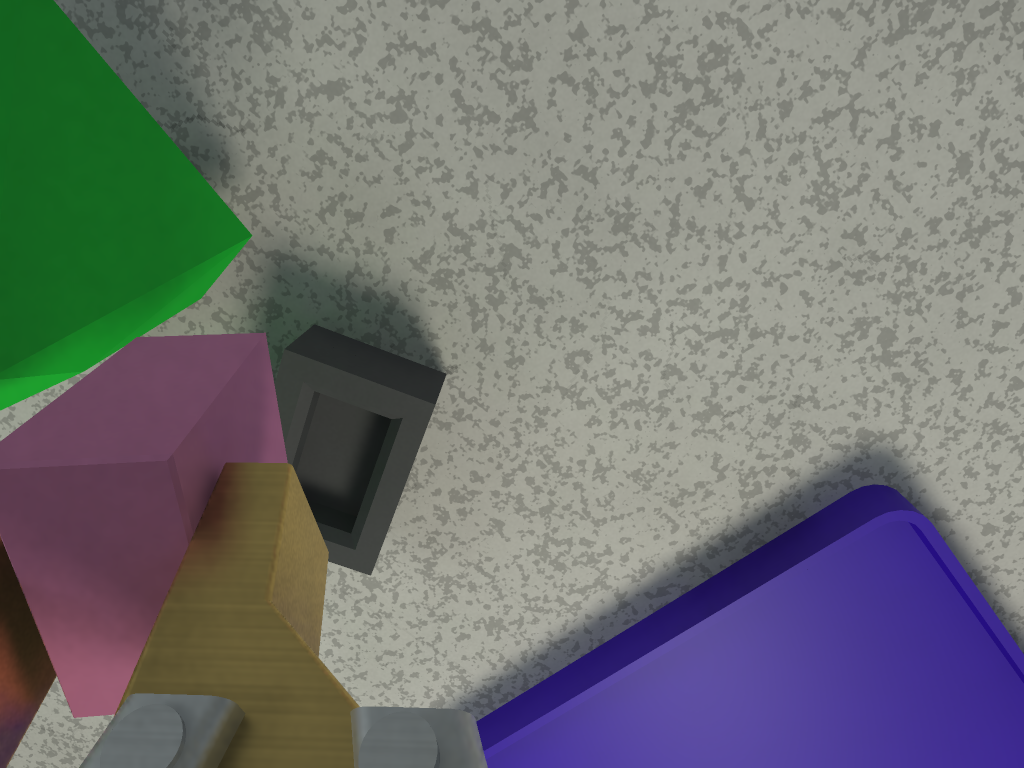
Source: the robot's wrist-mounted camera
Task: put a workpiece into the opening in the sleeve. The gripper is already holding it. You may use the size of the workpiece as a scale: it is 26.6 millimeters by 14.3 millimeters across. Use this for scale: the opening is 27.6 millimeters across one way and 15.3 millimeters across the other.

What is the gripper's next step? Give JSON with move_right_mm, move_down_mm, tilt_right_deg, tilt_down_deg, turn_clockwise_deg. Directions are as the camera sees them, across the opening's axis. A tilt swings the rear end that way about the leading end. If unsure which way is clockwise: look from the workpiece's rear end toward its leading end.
{"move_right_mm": -0.5, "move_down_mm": 25.1, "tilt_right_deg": -7, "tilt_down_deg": -3, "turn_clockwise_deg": 22}
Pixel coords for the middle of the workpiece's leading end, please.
(224, 435)
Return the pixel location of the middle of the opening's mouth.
(330, 470)
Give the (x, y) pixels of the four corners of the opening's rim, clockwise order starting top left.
(310, 394), (389, 423), (348, 539), (275, 514)
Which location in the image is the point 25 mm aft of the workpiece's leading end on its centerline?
(137, 568)
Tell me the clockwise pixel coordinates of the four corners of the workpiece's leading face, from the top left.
(137, 336), (266, 331), (298, 521), (187, 527)
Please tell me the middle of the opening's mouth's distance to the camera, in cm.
13.0 cm
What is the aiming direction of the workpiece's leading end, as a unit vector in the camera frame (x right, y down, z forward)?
[-0.10, -0.41, 0.91]
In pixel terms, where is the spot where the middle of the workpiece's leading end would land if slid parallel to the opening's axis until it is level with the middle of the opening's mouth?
(319, 346)
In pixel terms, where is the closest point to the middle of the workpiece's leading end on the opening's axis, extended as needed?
(250, 601)
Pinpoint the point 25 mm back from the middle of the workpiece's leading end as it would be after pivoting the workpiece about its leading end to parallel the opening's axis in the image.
(97, 555)
